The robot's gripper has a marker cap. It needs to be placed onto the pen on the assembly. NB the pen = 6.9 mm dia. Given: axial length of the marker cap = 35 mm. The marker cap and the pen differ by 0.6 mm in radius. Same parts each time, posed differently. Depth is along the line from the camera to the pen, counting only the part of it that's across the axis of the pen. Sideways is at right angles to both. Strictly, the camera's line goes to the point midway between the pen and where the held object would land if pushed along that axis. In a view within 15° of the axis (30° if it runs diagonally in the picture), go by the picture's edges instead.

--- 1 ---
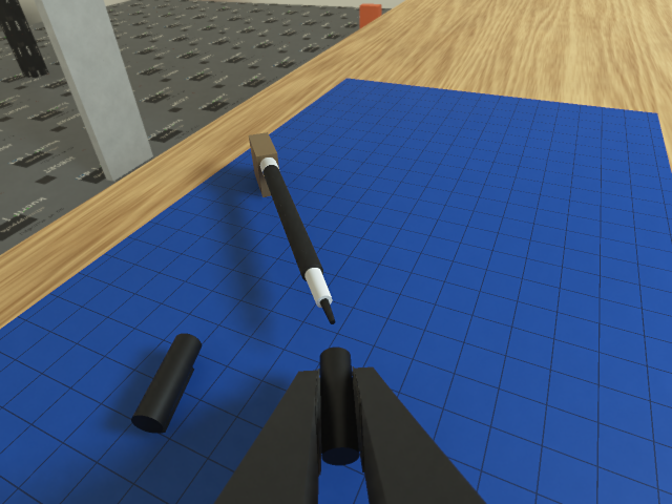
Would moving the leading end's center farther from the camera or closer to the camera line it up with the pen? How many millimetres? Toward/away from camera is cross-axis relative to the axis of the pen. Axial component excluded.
Closer, 2.6 mm
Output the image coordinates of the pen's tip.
(332, 322)
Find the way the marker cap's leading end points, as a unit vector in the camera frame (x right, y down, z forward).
[-0.05, -0.63, 0.77]

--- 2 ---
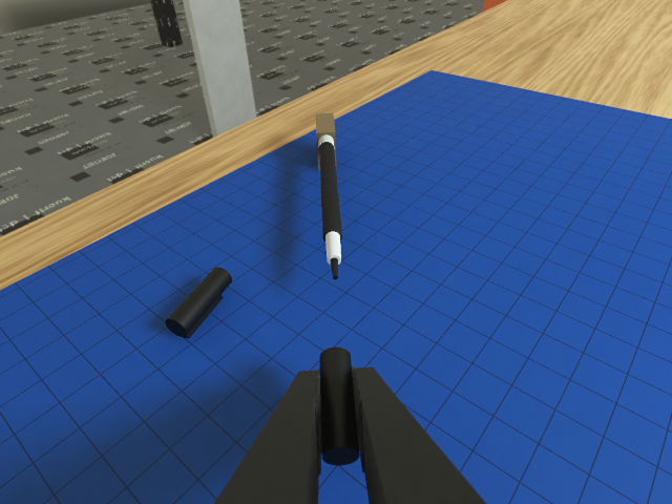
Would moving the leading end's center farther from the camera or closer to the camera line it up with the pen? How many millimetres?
Farther, 2.3 mm
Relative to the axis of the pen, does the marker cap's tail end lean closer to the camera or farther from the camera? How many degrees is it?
0 degrees
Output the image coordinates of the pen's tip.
(335, 277)
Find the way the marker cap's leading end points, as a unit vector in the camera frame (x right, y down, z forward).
[-0.05, -0.63, 0.77]

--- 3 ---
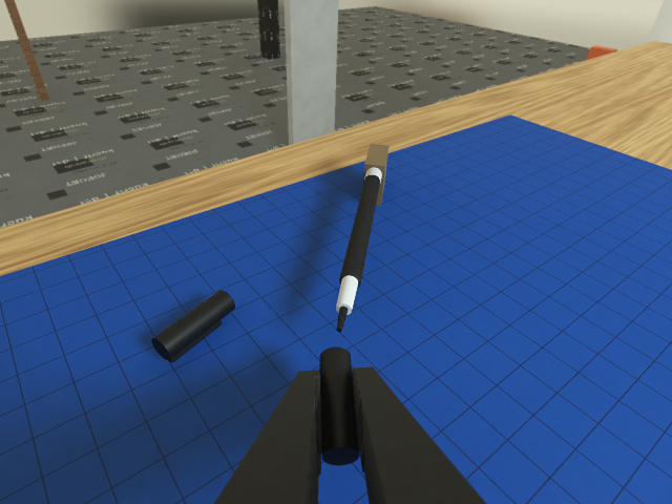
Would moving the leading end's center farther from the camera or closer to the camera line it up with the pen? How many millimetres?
Farther, 1.8 mm
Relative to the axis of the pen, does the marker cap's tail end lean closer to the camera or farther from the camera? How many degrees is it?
Farther, 1 degree
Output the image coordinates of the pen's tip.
(339, 330)
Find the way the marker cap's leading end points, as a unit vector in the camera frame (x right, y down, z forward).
[-0.05, -0.63, 0.77]

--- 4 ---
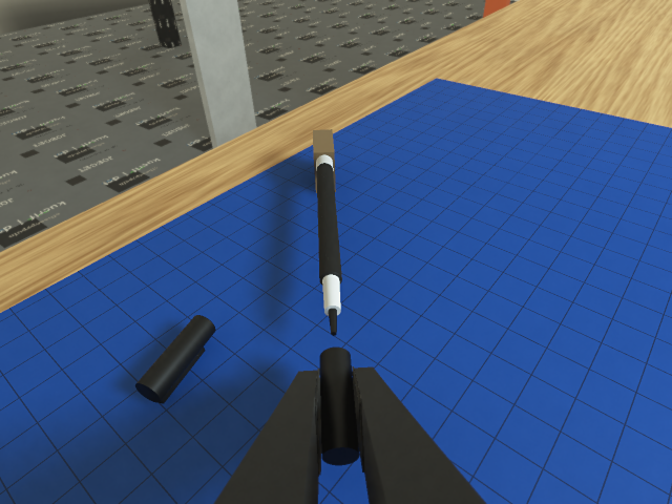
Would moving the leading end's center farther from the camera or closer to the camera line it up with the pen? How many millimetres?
0.0 mm
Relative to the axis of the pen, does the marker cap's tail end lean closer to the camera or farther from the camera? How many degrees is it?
0 degrees
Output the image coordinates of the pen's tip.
(333, 333)
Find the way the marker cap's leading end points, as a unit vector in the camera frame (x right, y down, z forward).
[-0.05, -0.63, 0.77]

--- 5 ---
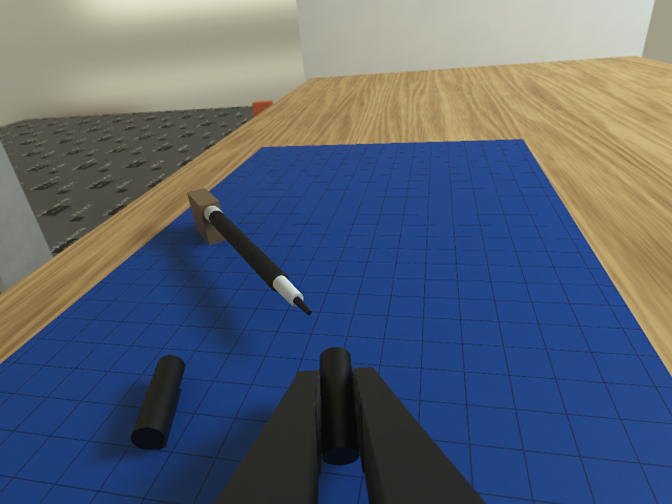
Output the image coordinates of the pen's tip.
(309, 312)
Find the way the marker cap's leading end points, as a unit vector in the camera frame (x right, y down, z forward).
[-0.05, -0.63, 0.77]

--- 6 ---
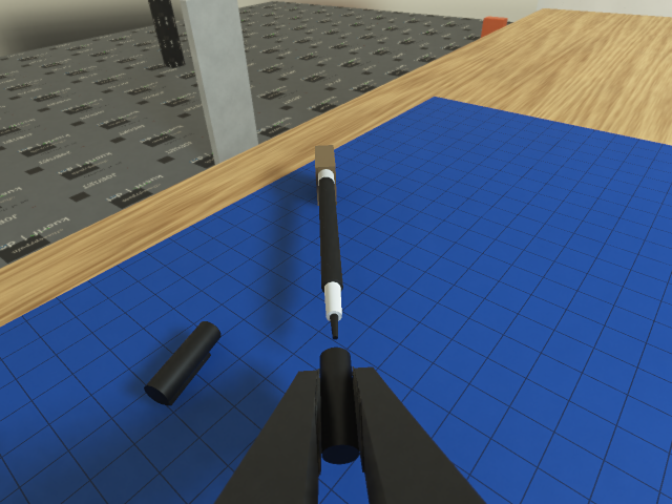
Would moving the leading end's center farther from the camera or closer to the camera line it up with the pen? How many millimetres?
Farther, 5.4 mm
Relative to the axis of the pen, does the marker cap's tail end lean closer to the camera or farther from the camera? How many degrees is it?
0 degrees
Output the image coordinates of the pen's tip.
(335, 337)
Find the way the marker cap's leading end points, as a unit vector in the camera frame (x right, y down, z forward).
[-0.05, -0.60, 0.80]

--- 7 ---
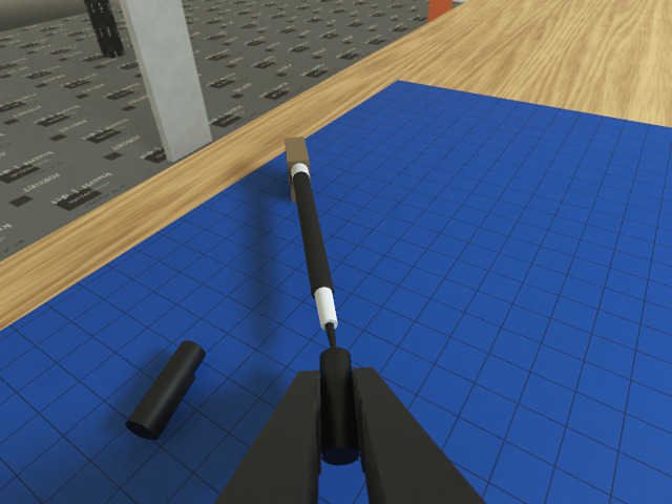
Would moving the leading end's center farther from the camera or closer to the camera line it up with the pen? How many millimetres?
Farther, 0.1 mm
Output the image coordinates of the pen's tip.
(333, 349)
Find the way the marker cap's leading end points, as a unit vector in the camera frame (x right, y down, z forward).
[-0.05, -0.63, 0.77]
